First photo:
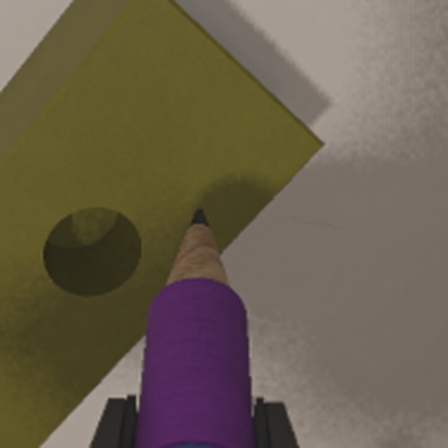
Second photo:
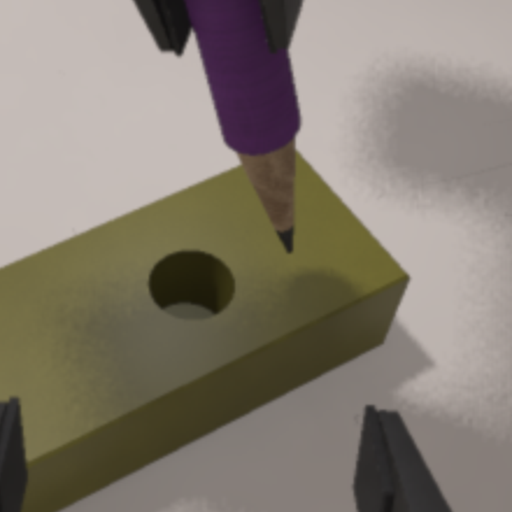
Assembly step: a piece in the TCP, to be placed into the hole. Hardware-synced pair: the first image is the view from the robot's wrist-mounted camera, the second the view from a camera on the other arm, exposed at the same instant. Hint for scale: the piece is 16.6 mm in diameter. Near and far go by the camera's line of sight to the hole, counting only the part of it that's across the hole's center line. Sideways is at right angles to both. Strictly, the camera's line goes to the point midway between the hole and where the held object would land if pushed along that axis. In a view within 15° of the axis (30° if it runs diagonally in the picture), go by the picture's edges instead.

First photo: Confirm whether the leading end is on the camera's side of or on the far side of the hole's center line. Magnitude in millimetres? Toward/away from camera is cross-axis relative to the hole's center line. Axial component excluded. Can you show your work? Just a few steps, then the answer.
The first photo: leading end at [199, 212], hole at [93, 253]
The second photo: leading end at [289, 250], hole at [191, 284]
Let g be the gap along the axis, d the offset away from the first photo's camera, and s the offset to the right in the first photo
s ≈ 23.4 mm
In the first photo it looks 0.3 mm out along the axis: 0.49 g + 0.86 d - 0.11 s = 0.3
In the second photo it looks 10.2 mm out along the axis: 0.6 g - 0.78 d + 0.19 s = 10.2
Solving: g = 8.0 mm, d = -1.2 mm
So: camera's side, 1.2 mm
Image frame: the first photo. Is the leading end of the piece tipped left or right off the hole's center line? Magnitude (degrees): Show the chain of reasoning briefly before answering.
Leading end at [199, 212]
50 mm back along its center line: [196, 356]
If it were straight, that would be at [289, 345]
The difference has a component of 87.2 px left
At about 6.39 px/mm, that's 87.2 / 6.39 = 13.6 mm
Its tail end leans asin(13.6 / 50) = 16° that way, so its leading end points right
So: right, 16°
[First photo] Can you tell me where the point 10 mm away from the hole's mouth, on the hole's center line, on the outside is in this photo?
[102, 275]
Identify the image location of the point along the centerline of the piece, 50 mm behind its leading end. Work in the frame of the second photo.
[252, 87]
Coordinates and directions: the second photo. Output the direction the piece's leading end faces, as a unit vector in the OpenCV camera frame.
[0.27, 0.57, 0.78]
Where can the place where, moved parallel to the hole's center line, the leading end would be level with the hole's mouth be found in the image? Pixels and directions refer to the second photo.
[285, 271]
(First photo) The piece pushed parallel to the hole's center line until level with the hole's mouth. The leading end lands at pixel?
[188, 195]
